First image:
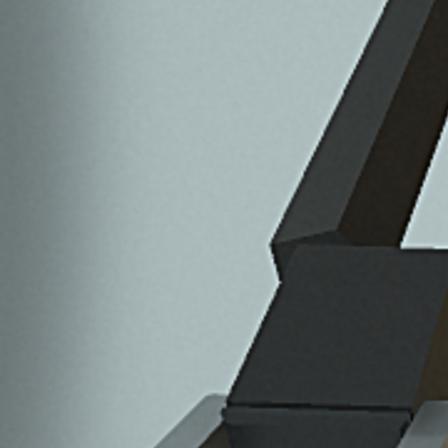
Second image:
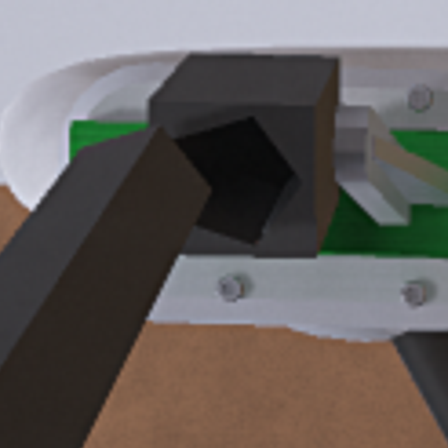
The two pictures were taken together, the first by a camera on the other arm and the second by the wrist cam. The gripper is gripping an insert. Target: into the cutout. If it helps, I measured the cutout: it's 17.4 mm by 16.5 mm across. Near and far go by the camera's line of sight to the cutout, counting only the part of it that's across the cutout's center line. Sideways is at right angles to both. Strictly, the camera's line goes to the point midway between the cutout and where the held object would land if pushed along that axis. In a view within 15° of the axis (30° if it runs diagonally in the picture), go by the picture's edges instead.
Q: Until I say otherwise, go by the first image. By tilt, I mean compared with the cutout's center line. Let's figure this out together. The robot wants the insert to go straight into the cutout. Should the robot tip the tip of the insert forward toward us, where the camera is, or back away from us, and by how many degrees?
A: Forward toward us, 2 degrees.
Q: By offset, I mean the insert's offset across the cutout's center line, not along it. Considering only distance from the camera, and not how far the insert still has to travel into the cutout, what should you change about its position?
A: Move it closer to the camera
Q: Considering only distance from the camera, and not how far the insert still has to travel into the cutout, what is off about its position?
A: It is too far from the camera
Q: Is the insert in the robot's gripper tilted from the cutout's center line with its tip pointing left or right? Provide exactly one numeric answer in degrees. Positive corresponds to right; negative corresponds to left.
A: 0
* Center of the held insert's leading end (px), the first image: [327, 274]
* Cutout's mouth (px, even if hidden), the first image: [389, 304]
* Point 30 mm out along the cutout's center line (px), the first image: [434, 175]
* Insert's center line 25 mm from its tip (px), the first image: [372, 167]
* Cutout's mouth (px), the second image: [232, 181]
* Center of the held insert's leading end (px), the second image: [140, 188]
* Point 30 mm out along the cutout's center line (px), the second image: [189, 253]
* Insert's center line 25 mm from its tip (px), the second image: [98, 257]
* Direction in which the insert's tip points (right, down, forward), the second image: [0.00, -0.31, 0.95]
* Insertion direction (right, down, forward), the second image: [0.02, -0.28, 0.96]
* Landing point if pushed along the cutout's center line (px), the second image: [151, 174]
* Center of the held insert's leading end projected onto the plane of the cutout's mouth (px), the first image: [314, 305]
